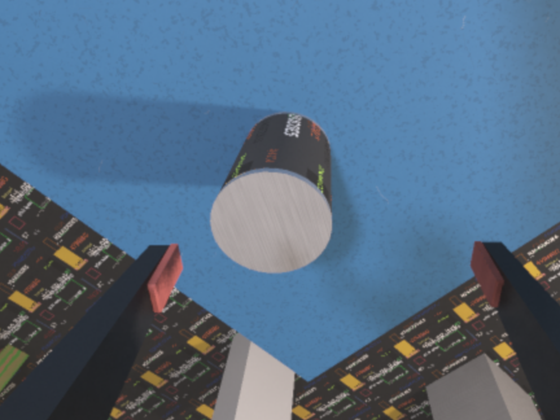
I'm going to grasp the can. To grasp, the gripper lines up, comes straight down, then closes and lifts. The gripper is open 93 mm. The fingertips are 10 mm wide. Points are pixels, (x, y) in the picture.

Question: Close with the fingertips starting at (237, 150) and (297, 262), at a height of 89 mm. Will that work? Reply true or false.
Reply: true
